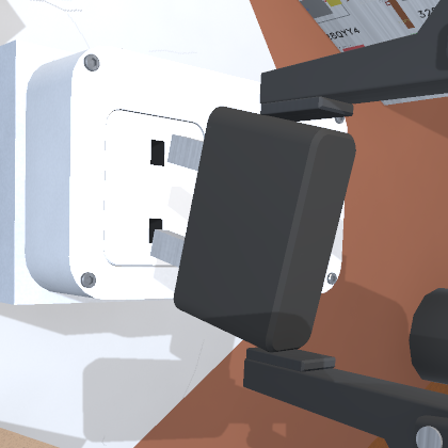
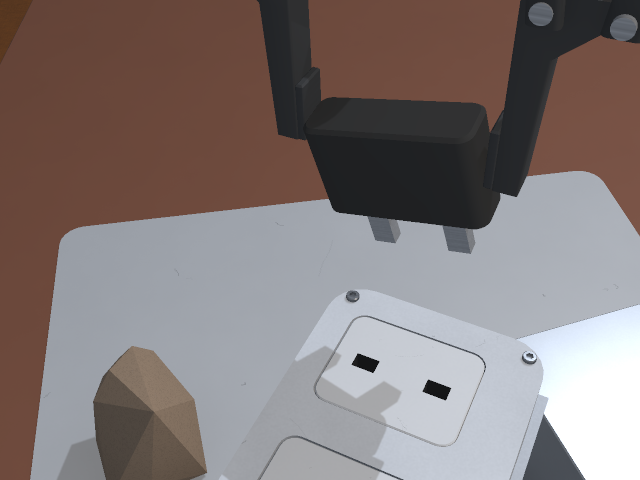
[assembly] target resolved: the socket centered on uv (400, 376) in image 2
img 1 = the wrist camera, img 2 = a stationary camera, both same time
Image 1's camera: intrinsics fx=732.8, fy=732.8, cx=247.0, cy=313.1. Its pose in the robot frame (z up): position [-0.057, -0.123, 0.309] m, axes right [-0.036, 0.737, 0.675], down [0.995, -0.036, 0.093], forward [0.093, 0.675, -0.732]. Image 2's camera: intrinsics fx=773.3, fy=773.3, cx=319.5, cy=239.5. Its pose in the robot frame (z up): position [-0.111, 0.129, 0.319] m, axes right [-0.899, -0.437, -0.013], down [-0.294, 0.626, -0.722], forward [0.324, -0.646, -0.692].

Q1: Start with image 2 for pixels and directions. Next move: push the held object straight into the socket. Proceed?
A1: Not yet. Tilt the held object's back end 15° right and 3° farther from the camera, pivoting on its leading end. Shift the held object 2.7 mm left and 21.2 mm closer to the camera. Then slide it straight in.
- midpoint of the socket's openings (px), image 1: [156, 192]
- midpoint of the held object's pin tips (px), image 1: [165, 196]
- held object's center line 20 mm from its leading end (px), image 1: [227, 217]
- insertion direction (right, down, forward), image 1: [-0.67, -0.09, 0.73]
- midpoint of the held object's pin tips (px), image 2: [424, 243]
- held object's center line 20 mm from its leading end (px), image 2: [409, 189]
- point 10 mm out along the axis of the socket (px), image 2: [402, 354]
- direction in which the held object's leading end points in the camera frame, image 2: [0.28, 0.69, 0.67]
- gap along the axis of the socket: 33.4 mm
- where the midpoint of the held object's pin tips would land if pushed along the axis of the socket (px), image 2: [415, 321]
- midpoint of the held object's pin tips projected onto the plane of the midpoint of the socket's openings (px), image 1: [91, 199]
